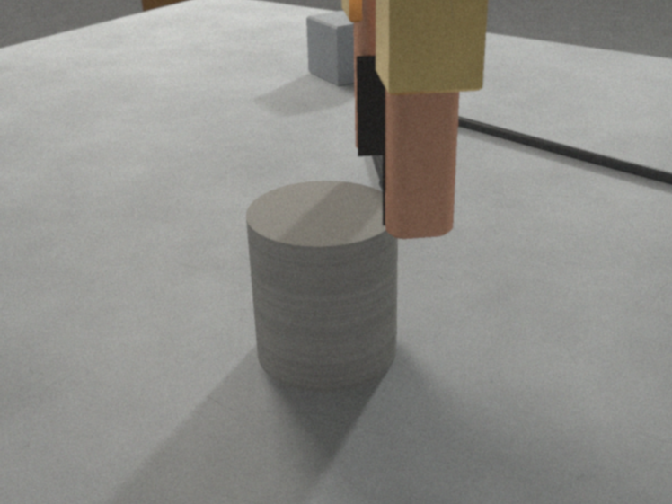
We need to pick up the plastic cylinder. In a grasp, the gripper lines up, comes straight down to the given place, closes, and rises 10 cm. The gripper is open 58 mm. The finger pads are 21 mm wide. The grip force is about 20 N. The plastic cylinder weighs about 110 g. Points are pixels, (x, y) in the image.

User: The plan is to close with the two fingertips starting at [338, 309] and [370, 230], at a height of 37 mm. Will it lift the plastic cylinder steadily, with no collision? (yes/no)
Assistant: yes
